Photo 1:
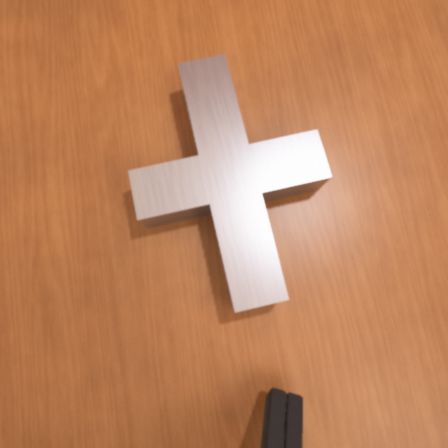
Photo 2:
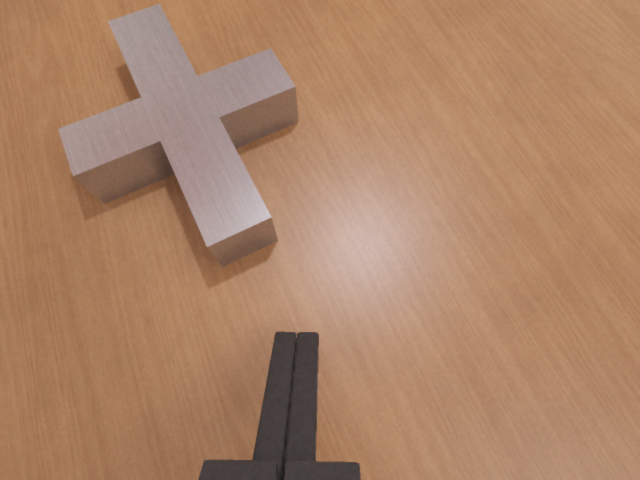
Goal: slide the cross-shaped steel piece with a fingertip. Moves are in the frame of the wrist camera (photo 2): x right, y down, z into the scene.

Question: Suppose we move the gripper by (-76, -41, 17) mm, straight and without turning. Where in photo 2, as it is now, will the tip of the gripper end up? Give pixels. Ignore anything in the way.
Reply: (124, 235)

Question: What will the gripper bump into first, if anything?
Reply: Nothing

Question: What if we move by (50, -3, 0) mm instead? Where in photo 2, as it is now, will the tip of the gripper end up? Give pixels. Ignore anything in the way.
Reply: (426, 333)

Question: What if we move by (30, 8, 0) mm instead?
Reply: (375, 363)

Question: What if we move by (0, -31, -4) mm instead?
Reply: (296, 263)

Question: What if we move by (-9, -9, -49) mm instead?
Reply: (250, 359)
